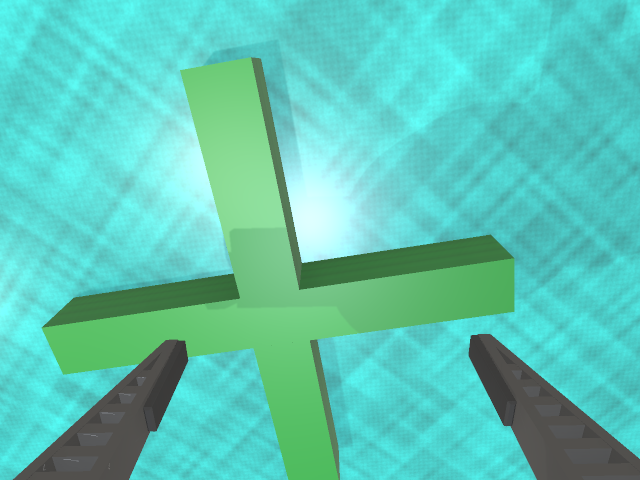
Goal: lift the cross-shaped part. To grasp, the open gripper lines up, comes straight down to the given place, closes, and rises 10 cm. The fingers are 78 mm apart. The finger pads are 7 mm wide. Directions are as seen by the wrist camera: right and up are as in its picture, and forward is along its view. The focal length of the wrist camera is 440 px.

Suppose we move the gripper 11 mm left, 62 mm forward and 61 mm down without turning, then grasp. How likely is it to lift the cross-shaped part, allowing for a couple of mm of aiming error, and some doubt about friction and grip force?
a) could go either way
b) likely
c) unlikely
b
